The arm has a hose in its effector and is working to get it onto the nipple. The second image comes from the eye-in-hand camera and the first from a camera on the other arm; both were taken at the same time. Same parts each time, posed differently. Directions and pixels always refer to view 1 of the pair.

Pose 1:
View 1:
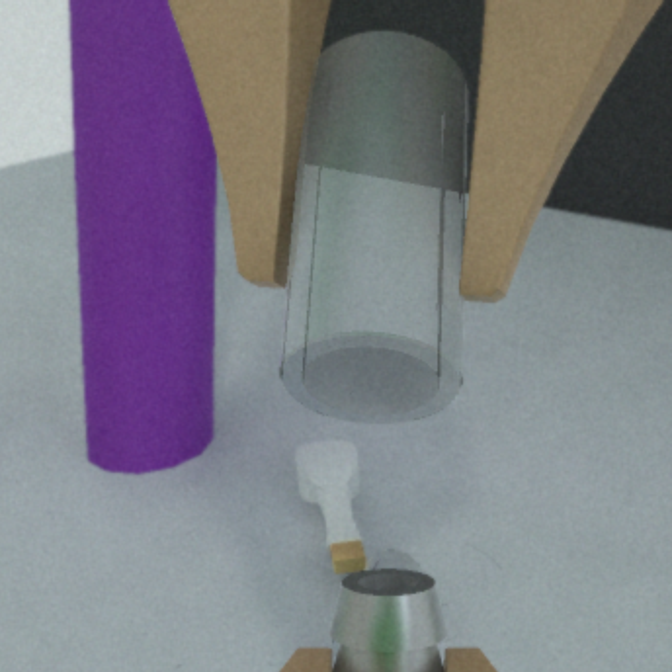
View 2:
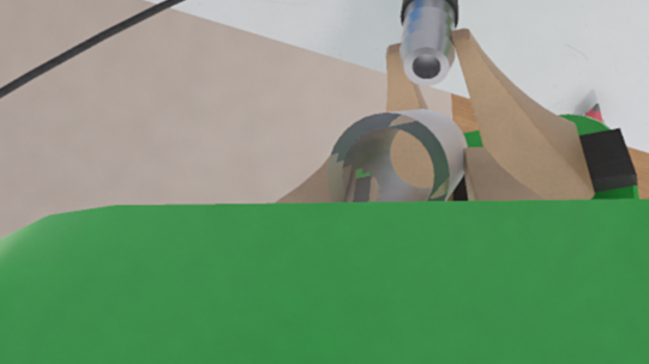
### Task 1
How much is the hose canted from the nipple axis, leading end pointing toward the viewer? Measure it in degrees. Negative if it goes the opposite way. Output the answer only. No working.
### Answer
35
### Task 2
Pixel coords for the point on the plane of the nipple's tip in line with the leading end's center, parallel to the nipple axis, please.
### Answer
(371, 600)

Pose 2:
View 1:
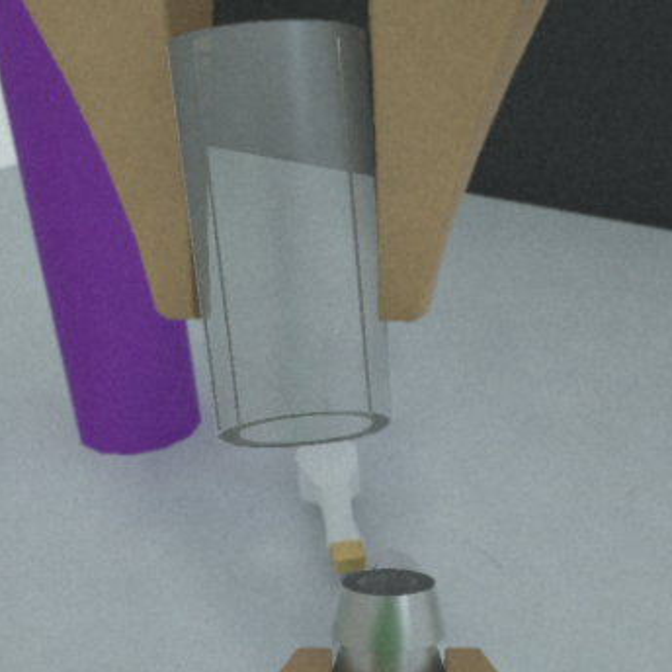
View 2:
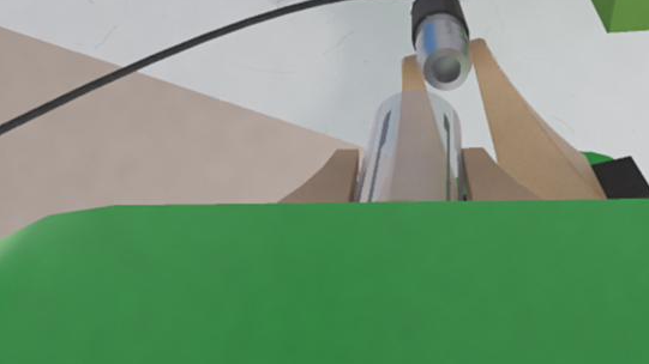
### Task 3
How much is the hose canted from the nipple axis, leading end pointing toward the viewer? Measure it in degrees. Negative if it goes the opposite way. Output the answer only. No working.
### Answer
-3
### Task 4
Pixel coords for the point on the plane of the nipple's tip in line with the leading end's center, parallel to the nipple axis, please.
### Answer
(309, 593)

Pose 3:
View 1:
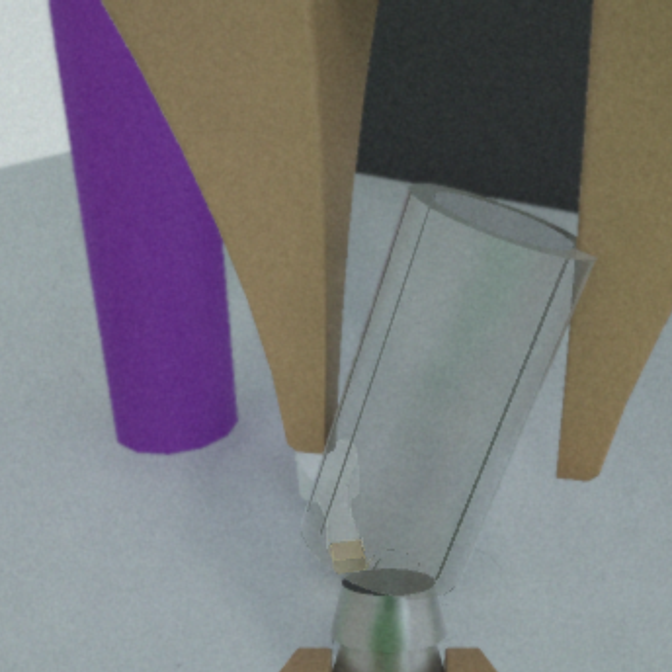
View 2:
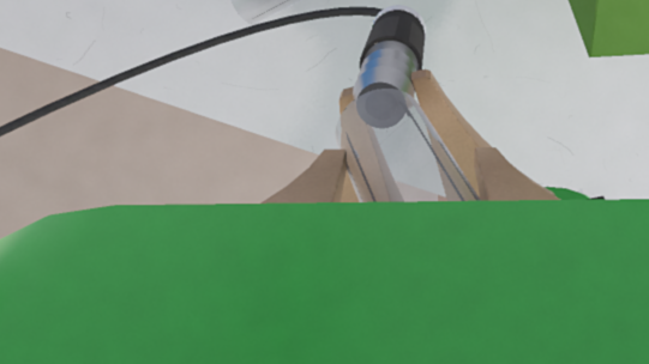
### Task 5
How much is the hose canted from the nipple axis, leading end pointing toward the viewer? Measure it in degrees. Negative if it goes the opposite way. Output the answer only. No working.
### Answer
-15
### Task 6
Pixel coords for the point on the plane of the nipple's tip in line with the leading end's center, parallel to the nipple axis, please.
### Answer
(381, 589)

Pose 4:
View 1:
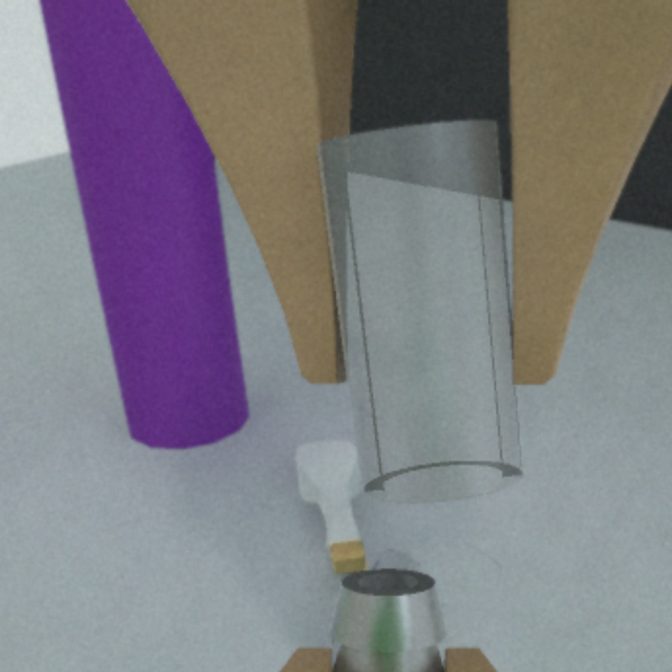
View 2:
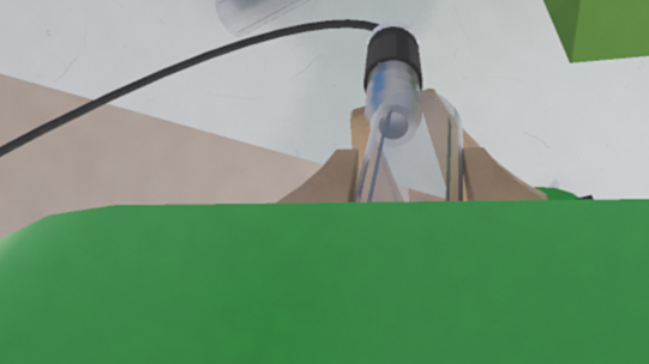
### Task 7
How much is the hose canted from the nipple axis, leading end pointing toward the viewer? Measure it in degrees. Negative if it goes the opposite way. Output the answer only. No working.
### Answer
-3
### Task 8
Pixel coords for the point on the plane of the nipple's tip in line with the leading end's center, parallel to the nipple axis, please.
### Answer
(441, 573)

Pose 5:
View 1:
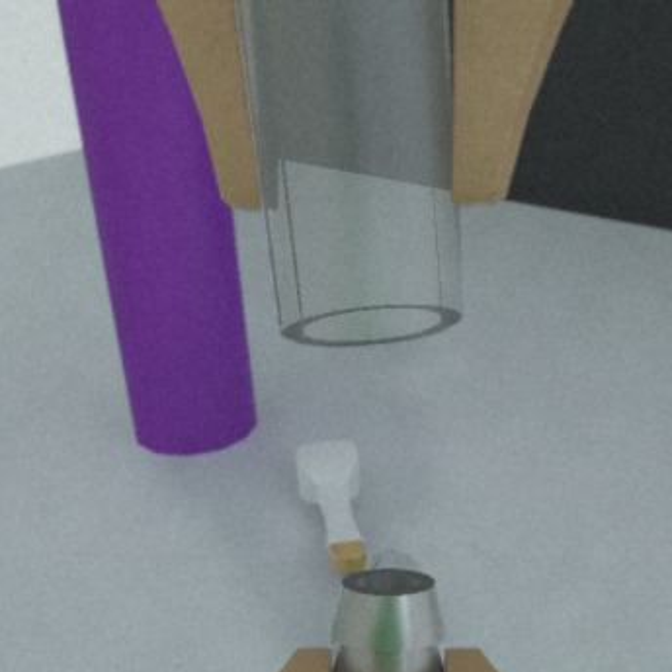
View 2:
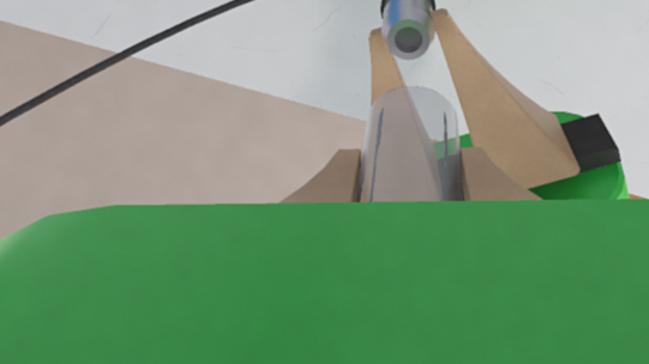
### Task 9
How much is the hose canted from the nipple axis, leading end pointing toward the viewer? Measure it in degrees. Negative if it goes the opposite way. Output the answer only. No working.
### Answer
-10
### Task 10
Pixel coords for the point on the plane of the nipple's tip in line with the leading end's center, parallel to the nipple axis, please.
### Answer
(373, 602)
